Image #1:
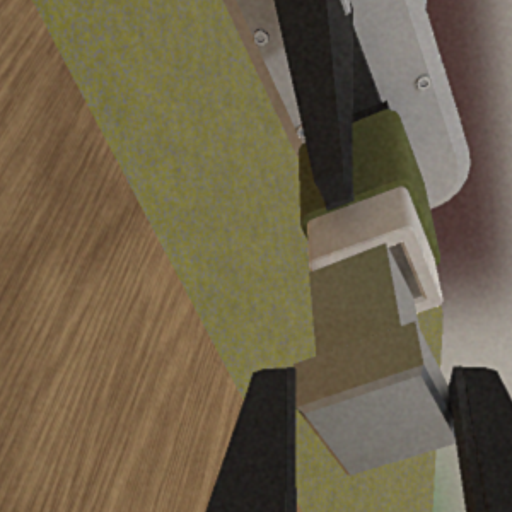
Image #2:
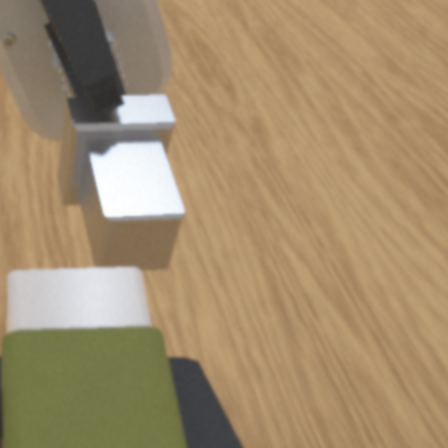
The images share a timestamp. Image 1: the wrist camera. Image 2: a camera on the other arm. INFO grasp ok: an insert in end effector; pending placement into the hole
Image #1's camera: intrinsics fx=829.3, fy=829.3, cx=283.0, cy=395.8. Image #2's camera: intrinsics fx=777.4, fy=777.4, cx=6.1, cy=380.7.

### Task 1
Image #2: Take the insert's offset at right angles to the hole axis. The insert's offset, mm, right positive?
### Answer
15 mm
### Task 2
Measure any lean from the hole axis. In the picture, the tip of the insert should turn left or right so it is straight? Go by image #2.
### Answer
left
